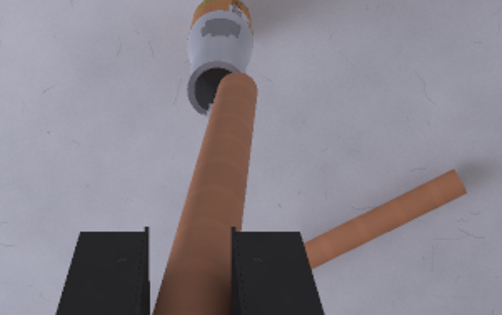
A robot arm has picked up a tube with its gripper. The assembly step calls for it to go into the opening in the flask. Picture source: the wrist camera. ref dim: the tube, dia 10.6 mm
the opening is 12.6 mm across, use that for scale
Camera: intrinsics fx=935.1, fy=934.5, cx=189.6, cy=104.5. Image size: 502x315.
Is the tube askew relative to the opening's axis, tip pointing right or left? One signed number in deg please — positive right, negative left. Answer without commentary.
3
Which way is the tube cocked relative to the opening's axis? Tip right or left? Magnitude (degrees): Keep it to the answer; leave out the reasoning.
right, 3 degrees
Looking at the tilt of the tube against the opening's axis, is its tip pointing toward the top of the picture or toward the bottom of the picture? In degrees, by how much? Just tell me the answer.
0 degrees
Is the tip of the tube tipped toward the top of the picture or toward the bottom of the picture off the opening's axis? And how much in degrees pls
0 degrees
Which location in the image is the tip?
(237, 91)
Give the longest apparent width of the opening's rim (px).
47 px
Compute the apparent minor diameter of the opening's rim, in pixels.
45 px
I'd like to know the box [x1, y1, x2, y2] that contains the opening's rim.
[193, 67, 240, 112]
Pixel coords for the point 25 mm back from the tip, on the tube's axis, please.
(232, 117)
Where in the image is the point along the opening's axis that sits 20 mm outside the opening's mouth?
(215, 109)
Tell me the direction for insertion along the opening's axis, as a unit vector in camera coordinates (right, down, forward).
[0.04, -0.26, 0.97]
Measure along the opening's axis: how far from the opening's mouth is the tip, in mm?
Can't tell exactly from nearly end-on: roughly 0 to 22 mm. A look from the side would help.
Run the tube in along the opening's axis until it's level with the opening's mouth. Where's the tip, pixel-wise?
(237, 90)
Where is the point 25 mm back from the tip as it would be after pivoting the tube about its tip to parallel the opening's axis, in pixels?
(238, 116)
